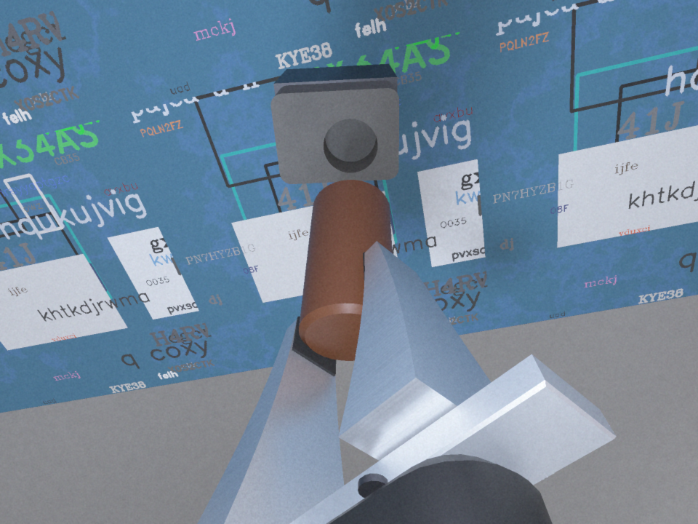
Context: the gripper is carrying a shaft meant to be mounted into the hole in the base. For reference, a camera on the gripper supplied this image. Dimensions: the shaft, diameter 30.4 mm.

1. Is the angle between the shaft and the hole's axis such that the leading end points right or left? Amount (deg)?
1 degree right
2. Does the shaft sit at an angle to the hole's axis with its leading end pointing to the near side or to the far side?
Near side
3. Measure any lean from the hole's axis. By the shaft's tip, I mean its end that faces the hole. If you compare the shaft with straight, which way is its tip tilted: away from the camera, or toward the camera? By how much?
Toward the camera, 17 degrees
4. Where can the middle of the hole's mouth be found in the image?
(350, 146)
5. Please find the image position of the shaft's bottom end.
(351, 207)
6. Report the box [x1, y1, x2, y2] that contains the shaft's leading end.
[318, 180, 384, 231]
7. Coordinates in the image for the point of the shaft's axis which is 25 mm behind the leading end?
(350, 253)
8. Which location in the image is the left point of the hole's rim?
(323, 146)
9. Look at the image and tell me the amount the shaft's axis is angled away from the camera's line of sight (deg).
41
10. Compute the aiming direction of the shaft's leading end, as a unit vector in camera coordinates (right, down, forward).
[0.02, -0.74, 0.68]
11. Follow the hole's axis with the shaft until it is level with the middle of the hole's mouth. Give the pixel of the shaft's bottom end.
(350, 146)
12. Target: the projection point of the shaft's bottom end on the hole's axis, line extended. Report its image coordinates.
(351, 207)
